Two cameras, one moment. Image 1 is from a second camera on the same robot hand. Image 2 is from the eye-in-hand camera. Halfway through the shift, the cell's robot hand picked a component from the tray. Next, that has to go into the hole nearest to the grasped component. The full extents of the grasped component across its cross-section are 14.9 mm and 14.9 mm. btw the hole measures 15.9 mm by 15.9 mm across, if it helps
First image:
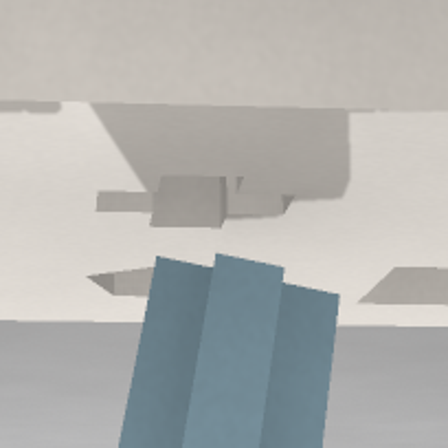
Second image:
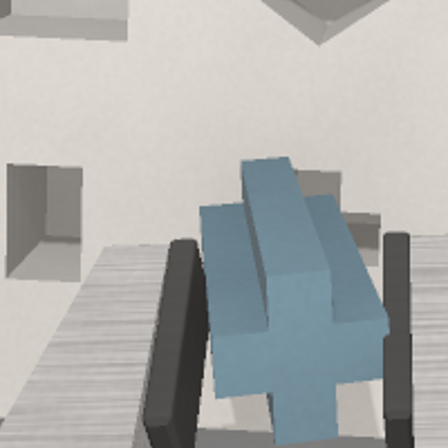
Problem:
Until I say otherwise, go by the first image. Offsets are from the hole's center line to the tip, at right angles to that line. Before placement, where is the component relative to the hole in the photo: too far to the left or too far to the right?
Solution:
It's too far to the right.
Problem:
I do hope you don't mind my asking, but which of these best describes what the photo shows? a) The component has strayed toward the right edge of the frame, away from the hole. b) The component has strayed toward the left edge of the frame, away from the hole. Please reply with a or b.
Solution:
a
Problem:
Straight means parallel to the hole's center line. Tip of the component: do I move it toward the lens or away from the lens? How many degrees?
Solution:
Toward the lens, 2°
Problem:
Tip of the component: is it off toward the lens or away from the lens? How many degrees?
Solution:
Away from the lens, 2°
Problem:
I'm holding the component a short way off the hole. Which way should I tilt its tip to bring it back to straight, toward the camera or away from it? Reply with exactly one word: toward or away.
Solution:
toward
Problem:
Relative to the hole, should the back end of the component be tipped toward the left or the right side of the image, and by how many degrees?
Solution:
Toward the right side, 11 degrees
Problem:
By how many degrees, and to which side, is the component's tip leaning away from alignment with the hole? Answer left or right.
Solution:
11 degrees, right
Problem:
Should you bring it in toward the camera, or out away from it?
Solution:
In toward the camera
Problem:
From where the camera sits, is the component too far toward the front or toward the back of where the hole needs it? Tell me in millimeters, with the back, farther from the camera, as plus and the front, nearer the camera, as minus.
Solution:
+4 mm
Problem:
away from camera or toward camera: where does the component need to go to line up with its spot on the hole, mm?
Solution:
toward camera, 4 mm
